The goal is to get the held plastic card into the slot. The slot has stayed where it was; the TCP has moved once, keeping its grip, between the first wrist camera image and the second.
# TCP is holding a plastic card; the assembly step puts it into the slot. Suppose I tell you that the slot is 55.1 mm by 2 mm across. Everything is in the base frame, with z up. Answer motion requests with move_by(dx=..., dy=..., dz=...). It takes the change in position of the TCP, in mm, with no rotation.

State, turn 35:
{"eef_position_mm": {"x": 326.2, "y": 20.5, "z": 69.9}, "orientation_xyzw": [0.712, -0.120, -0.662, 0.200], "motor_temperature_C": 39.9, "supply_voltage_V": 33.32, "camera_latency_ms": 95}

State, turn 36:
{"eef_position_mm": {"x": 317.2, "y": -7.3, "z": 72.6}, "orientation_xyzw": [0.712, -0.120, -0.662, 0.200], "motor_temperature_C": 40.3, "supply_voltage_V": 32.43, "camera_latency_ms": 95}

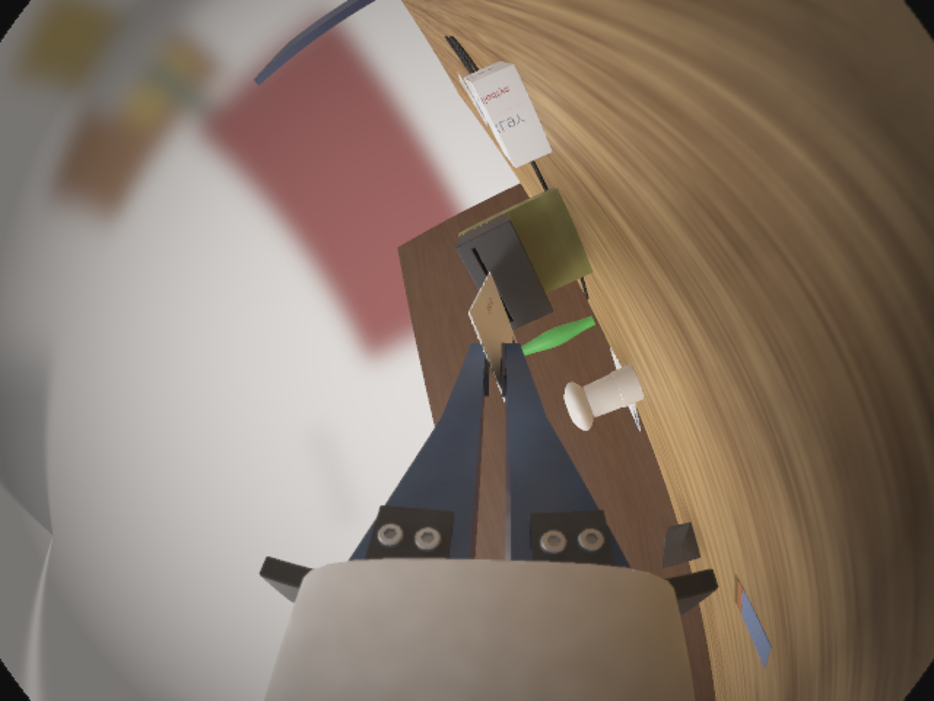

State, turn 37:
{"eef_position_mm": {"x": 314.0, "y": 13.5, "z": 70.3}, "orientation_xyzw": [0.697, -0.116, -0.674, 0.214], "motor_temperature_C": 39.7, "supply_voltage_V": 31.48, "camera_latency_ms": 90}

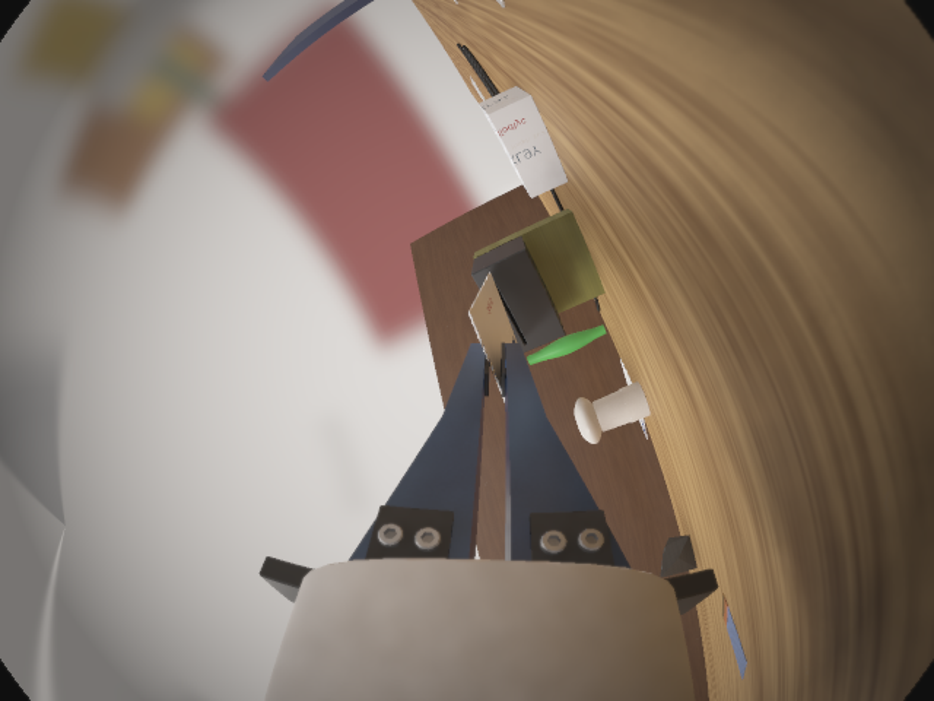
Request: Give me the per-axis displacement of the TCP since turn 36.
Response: {"x": -3.2, "y": 20.8, "z": -2.3}
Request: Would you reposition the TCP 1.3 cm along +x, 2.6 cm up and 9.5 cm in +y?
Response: move_by(dx=13.0, dy=95.0, dz=26.0)
